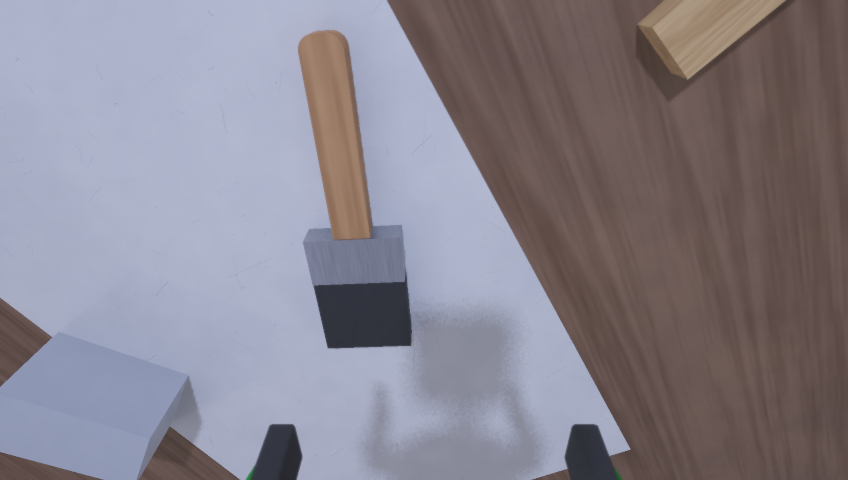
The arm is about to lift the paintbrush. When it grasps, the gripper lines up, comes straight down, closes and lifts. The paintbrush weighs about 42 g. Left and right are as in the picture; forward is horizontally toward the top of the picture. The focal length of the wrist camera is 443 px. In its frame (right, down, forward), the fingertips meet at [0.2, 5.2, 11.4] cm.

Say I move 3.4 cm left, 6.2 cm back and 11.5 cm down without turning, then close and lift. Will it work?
Yes.
